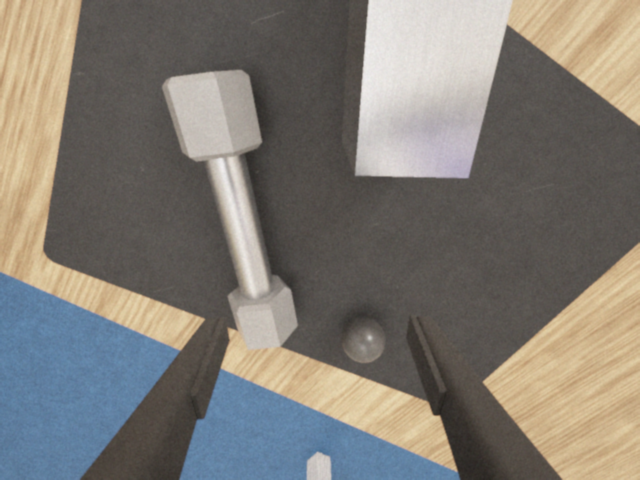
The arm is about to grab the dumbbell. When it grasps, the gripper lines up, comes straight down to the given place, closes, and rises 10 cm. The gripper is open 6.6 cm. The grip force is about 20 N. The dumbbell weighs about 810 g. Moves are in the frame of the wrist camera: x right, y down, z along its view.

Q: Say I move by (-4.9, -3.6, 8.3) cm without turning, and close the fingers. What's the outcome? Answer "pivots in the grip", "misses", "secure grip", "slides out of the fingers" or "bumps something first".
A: slides out of the fingers
